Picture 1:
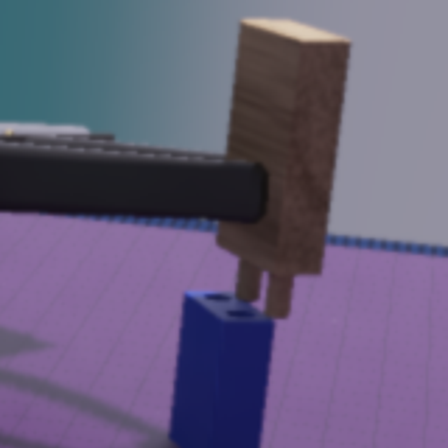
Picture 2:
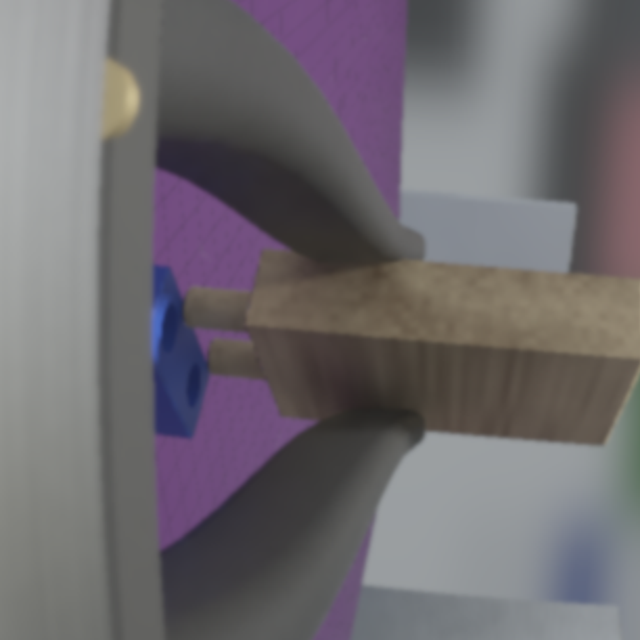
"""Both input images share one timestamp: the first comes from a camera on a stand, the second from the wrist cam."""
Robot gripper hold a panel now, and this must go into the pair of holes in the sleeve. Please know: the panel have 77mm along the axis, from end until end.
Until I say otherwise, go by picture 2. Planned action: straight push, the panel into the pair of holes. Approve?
No. Turn the panel 5° clockwise, as seen from its back end. Shift the panel 4.9 mm toward the bottom of the picture and 7.5 mm nearer to the camera. Then push it straight in.

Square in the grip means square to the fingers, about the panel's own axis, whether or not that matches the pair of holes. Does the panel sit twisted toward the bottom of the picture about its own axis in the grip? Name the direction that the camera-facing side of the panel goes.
No
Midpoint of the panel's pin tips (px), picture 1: [261, 307]
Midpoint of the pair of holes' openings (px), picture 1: [228, 305]
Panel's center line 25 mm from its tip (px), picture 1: [272, 219]
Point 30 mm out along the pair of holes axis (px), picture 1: [241, 199]
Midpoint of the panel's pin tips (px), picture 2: [200, 332]
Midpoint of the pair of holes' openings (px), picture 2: [182, 358]
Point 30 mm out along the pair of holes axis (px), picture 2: [350, 375]
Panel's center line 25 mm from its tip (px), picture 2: [333, 345]
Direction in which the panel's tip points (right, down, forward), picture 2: [-0.99, -0.08, 0.08]
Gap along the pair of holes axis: 0.4 mm
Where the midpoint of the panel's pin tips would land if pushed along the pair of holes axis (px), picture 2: [198, 332]
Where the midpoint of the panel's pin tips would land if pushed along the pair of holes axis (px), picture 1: [261, 309]
